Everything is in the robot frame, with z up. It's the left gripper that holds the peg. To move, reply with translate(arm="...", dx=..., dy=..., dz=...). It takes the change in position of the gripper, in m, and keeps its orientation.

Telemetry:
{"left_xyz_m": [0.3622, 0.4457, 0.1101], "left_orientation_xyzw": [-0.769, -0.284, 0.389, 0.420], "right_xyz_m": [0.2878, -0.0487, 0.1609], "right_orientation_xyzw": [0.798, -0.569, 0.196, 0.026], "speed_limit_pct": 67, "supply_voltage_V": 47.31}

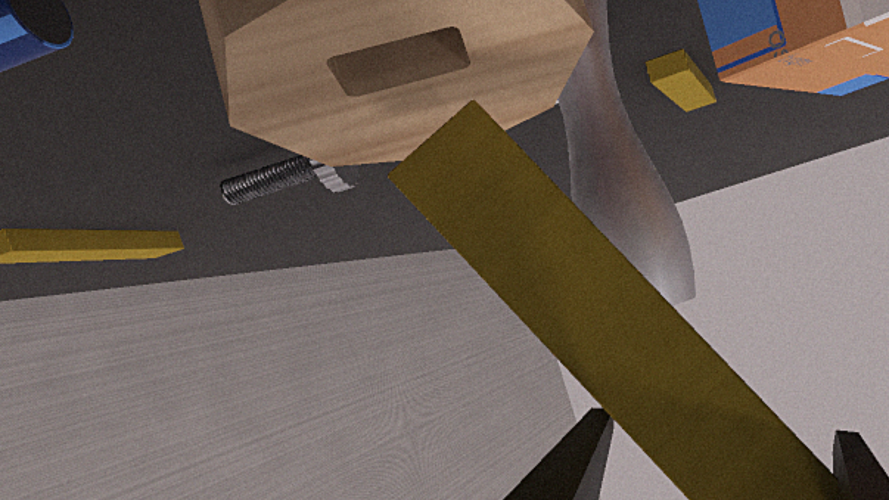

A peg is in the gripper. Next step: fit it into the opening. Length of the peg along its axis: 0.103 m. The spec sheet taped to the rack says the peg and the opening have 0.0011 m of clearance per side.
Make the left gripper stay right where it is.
translate(arm="left", dx=0.0000, dy=0.0000, dz=0.0000)

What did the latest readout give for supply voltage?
47.31 V
